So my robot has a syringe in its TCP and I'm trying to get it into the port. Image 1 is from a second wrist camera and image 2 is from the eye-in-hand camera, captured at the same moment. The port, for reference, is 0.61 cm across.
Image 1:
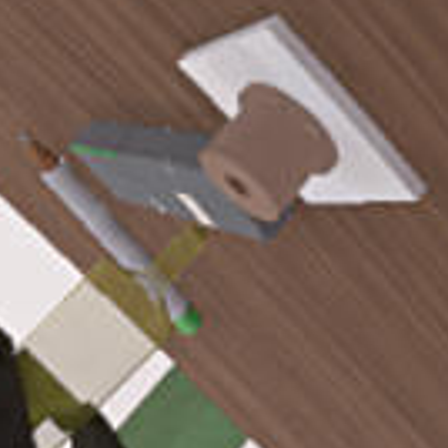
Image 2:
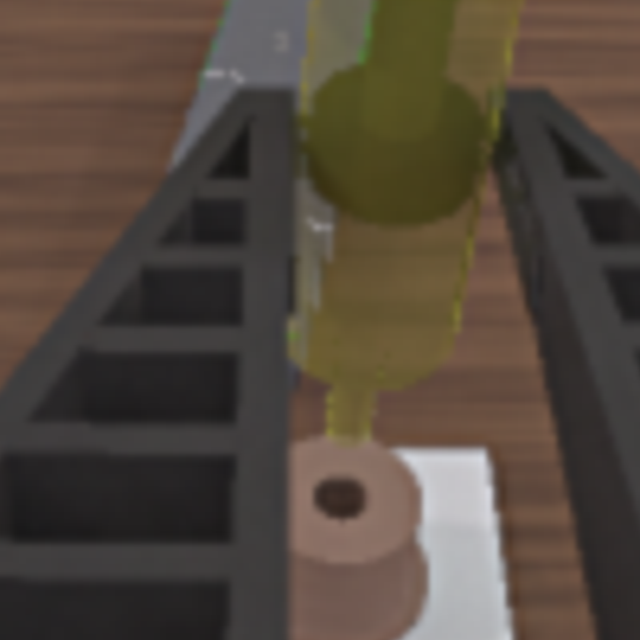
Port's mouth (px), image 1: (238, 186)
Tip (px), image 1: (199, 232)
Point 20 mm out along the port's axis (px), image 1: (165, 270)
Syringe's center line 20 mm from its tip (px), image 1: (119, 314)
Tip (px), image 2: (347, 433)
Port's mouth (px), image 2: (341, 497)
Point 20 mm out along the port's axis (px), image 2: (353, 370)
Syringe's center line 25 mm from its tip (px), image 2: (376, 252)
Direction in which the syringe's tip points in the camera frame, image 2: [-0.08, 0.80, 0.60]
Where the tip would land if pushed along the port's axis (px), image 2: (341, 500)
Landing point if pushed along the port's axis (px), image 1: (239, 186)
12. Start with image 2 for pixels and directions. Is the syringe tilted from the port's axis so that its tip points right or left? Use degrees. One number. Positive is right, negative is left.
-2
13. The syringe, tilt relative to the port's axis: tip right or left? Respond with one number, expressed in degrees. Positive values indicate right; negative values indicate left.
-2
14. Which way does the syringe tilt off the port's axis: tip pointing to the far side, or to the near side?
Near side
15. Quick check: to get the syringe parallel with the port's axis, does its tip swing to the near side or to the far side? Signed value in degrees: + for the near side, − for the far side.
-2
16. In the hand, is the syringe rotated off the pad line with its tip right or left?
Left
